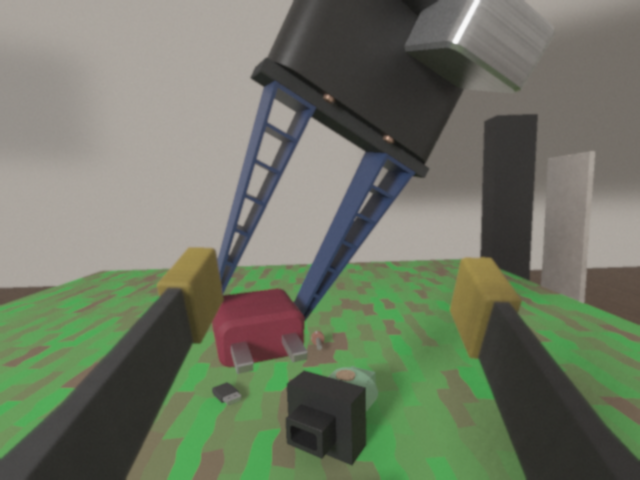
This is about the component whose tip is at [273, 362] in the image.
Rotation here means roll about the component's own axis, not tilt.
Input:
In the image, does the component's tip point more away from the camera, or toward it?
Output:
Toward
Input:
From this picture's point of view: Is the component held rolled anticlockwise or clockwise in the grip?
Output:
Anticlockwise
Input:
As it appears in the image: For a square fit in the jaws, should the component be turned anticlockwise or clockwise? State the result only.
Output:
Clockwise
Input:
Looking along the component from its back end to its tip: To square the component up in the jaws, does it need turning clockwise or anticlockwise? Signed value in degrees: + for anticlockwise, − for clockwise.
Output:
27
